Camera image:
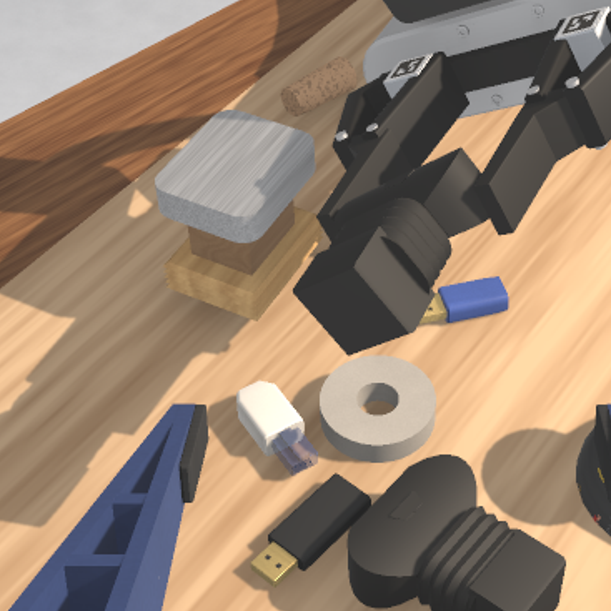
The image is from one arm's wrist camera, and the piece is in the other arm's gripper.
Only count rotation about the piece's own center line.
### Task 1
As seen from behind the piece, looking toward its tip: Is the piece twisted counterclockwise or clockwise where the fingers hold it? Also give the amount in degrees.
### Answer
clockwise, 12°

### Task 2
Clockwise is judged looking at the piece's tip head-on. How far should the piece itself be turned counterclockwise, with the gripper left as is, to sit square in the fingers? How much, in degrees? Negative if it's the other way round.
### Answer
-12

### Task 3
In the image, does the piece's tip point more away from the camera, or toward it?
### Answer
toward
